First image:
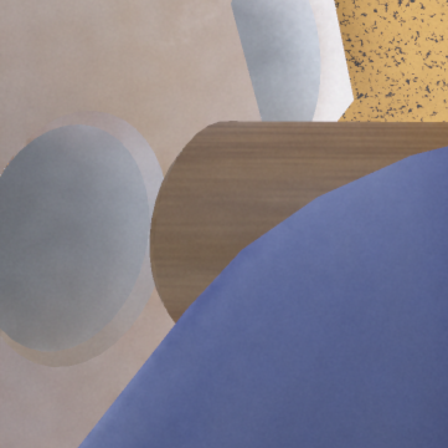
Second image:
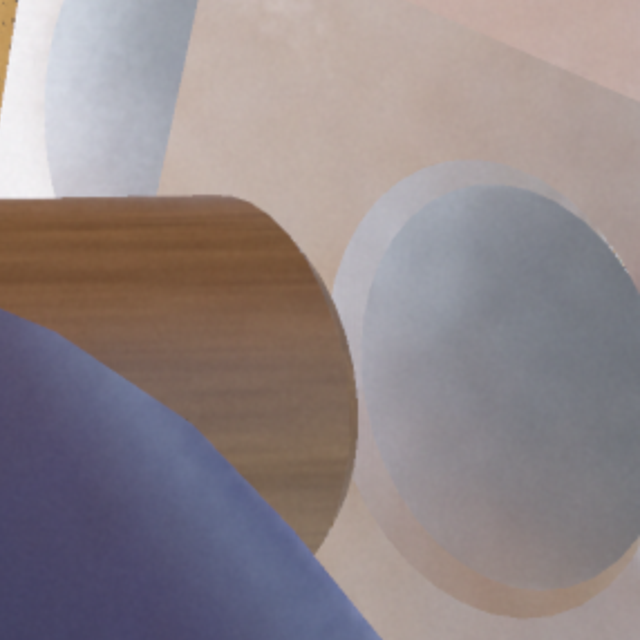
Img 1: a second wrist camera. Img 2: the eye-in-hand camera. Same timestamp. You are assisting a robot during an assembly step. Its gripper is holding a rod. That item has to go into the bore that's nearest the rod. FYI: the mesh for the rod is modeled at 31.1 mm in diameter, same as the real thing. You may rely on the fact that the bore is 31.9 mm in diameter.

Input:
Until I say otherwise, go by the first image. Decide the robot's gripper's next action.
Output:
Shift the rod 1.1 mm toward the bottom of the picture and 0.5 mm toward the viewer. Then slide it straight in.
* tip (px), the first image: (211, 228)
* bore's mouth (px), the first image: (89, 235)
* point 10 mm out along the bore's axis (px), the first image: (158, 235)
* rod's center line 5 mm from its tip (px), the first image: (245, 228)
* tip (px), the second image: (246, 386)
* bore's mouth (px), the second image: (469, 383)
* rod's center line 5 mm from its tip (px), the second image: (185, 388)
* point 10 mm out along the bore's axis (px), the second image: (346, 386)
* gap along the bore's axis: 17.3 mm
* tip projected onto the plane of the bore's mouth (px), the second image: (457, 382)
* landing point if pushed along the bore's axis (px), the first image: (93, 227)

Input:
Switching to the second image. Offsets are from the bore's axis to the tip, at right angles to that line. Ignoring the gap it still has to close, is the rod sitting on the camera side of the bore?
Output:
No

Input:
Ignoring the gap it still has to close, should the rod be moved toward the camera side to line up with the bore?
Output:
Yes
